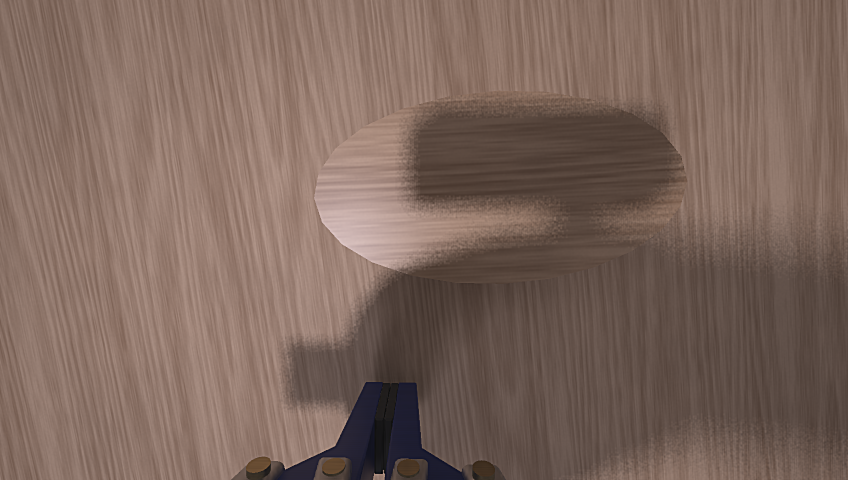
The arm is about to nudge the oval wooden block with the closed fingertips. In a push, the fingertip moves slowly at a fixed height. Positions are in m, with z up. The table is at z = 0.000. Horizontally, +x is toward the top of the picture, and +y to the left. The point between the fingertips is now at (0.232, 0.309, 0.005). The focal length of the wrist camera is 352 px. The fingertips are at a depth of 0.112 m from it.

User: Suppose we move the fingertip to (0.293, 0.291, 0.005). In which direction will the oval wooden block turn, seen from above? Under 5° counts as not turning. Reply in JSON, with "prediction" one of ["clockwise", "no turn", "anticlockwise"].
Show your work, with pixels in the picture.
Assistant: The push goes from (390, 406) to (449, 214).
In the picture, it goes mostly up.
The center of mass is at (494, 191).
The push's line passes left of the center of mass.
Pushing up, left of the center of mass, turns it clockwise.
Answer: {"prediction": "clockwise"}

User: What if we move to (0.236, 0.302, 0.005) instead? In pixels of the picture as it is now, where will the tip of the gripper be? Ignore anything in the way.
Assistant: (412, 394)

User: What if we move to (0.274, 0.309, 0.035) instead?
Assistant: (376, 300)

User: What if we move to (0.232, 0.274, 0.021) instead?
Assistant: (511, 437)
